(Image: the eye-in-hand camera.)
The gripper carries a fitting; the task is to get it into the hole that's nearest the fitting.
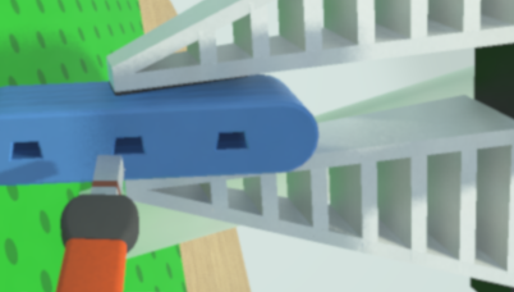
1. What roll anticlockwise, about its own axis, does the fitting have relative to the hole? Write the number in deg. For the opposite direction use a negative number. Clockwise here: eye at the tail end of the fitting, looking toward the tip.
0
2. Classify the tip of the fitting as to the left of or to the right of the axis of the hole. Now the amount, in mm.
3.8 mm left
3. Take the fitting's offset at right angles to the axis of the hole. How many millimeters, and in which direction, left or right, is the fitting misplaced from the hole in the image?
3.8 mm, left
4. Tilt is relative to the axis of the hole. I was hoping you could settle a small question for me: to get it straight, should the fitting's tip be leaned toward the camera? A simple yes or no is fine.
No
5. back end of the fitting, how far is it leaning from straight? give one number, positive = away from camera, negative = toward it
+5°
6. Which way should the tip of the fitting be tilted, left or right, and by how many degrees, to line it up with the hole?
Left, 8 degrees
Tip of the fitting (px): [109, 161]
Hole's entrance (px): [128, 146]
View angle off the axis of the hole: 23°
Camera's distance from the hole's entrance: 13.8 cm
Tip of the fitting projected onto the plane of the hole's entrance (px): [108, 149]
